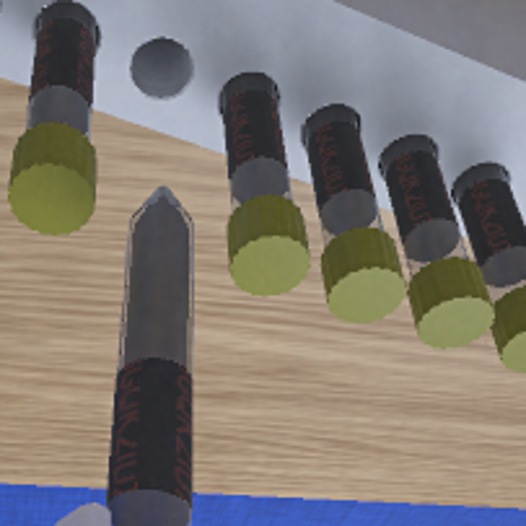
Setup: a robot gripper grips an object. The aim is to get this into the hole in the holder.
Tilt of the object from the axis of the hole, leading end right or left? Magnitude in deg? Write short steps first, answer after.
Leading end at (163, 192)
50 mm back along its center line: (151, 446)
If it were straight, that would be at (169, 449)
The difference has a component of 17.6 px left
At about 8.0 px/mm, that's 17.6 / 8.0 = 2.2 mm
Its rear end leans asin(2.2 / 50) = 3° that way, so its leading end points right
Final answer: 3° right
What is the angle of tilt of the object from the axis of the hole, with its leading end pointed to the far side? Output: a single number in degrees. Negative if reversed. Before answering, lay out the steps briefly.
If it were straight, the object would be seen about 38° from end-on
It's seen about 37° from end-on
Its rear end leans 38 - 37 = 1° to the near side, so its leading end points to the far side
Final answer: 1
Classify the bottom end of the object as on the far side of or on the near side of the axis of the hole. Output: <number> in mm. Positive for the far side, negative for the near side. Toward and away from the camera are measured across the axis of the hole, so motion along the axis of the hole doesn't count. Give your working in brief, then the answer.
Leading end at (163, 192), hole at (161, 70)
Gap along the axis ≈ 34.4 mm
Pushed straight in, it lands at (160, 71)
Its miss has a component of 1.2 px to the far side
Scale that way ≈ 5.26 px/mm
Offset = 1.2 / 5.26 = 0.2 mm
Final answer: 0.2
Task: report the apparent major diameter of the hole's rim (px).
63
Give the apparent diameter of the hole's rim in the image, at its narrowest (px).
59
